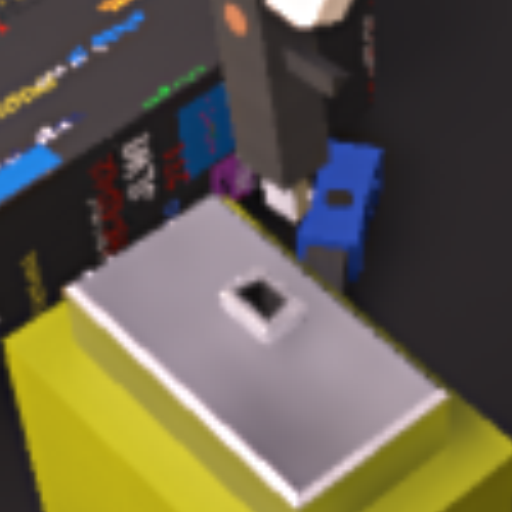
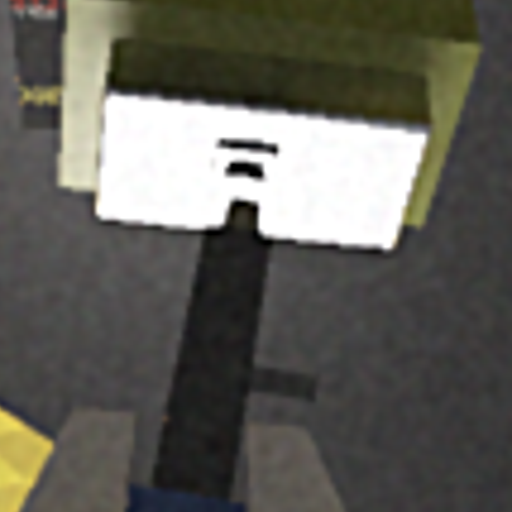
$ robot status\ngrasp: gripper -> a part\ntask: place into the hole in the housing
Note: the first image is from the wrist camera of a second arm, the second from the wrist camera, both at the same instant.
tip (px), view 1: [291, 207]
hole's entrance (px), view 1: [262, 297]
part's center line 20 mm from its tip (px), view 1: [274, 92]
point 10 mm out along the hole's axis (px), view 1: [259, 249]
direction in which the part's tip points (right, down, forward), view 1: [0.03, 0.69, 0.72]
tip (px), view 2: [244, 204]
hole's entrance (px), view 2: [245, 169]
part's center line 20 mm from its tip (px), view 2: [224, 314]
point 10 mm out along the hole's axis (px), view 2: [243, 217]
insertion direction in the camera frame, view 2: [0.04, -0.73, 0.69]
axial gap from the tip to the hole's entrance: 1.3 cm
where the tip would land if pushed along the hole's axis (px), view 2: [247, 139]
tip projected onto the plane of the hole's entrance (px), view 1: [294, 271]
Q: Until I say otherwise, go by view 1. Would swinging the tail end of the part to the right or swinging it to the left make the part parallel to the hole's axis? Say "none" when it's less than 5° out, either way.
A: none
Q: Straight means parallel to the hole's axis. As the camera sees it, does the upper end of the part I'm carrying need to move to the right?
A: Yes
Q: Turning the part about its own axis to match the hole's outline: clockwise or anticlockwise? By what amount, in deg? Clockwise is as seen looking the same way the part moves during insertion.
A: Unclear from this view: probably between 18° clockwise and 15° anticlockwise. I'd look again from closer, or from another side.
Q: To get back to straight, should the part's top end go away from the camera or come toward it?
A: Toward
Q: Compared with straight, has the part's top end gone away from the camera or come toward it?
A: Away
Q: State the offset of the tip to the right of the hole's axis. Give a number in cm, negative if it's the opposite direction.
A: 0.5
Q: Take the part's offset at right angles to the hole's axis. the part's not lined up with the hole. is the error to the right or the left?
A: to the right
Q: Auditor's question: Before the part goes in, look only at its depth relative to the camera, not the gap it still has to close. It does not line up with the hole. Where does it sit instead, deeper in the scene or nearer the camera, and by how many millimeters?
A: Deeper in the scene, 4 mm
